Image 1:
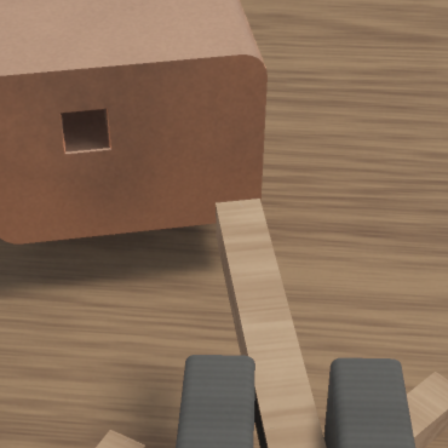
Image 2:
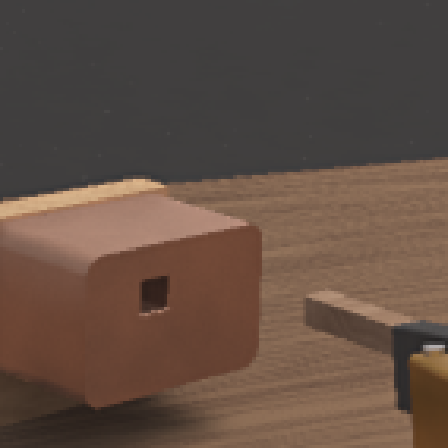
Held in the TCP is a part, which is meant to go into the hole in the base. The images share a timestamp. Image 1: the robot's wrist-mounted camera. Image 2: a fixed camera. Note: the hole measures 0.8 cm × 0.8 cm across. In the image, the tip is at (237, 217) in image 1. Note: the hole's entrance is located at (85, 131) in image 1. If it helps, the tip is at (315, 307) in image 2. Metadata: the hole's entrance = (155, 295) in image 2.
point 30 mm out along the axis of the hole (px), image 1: (100, 239)
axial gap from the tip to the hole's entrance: 28 mm
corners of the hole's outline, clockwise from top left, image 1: (60, 113), (106, 109), (110, 148), (65, 152)
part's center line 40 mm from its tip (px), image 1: (282, 405)
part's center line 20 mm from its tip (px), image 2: (378, 329)
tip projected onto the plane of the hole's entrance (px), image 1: (209, 120)
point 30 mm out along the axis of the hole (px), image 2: (249, 327)
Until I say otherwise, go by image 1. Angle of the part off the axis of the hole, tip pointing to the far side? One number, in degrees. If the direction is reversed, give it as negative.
0
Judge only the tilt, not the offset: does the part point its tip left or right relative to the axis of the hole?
right
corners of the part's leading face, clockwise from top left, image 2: (303, 295), (327, 289), (326, 318), (303, 325)
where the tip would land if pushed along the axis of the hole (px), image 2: (228, 278)
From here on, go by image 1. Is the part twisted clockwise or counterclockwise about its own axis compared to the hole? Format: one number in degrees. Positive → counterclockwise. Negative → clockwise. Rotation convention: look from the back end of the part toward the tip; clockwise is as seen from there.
1
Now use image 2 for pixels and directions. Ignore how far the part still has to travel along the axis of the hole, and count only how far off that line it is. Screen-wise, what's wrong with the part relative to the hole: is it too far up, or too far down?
It's too far up on the screen.
